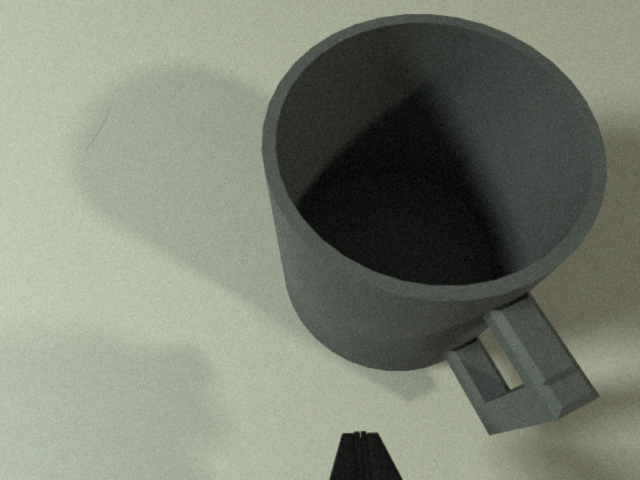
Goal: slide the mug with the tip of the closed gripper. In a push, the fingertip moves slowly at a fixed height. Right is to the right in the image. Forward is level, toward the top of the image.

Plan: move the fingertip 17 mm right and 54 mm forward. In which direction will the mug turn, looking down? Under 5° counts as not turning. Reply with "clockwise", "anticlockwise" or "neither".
neither

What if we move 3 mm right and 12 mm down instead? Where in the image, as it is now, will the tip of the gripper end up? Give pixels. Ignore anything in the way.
(368, 449)

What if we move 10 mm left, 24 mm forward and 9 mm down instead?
(319, 359)

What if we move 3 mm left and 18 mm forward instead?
(347, 373)

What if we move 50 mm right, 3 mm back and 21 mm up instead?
(601, 457)

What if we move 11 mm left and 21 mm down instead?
(318, 450)
